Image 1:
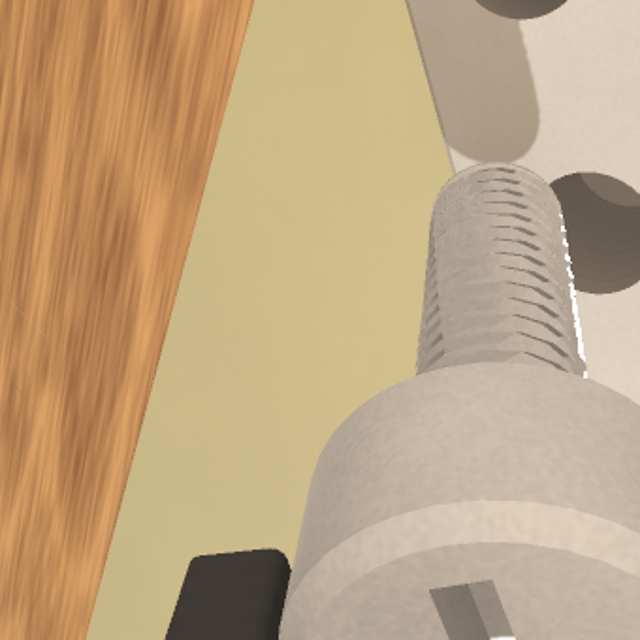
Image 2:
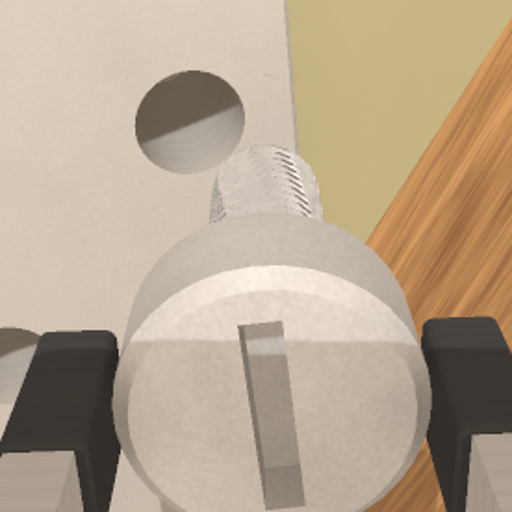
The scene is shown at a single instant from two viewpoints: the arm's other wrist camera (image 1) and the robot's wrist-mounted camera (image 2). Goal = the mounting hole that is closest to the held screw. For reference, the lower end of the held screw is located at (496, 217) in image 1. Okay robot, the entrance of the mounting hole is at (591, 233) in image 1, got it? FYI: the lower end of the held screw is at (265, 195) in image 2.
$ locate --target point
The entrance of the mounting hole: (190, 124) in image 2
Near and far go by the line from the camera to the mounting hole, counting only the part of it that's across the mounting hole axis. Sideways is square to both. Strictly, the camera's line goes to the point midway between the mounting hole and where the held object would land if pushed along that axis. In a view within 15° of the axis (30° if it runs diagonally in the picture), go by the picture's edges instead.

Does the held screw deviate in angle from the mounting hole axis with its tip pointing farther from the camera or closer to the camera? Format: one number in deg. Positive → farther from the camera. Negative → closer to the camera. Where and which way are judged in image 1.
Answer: 0
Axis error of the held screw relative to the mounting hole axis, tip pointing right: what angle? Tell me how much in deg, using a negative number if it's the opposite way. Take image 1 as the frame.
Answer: -18
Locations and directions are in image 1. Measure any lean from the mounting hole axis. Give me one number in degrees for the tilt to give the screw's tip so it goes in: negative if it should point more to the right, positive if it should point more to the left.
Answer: -18°
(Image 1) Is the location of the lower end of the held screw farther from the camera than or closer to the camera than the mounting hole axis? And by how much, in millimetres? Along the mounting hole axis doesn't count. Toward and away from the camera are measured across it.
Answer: 1 mm closer
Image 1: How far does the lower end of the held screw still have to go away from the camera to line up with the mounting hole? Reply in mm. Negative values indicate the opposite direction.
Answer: 1
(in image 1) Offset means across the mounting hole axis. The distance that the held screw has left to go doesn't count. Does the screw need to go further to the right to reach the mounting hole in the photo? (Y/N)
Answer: Y
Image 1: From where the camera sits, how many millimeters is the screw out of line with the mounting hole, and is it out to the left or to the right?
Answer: 14 mm, to the left
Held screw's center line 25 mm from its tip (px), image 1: (498, 317)
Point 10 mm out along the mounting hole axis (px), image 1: (580, 258)
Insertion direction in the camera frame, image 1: [0.37, -0.24, 0.90]
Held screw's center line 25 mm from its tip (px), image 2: (267, 248)
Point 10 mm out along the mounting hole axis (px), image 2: (201, 149)
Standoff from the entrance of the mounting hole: 14 mm
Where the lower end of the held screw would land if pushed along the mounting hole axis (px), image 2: (246, 159)
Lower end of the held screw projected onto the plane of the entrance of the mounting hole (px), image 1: (518, 186)
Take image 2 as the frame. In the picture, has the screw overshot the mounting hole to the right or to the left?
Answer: It has overshot to the right.
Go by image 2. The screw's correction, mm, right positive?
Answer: -7 mm
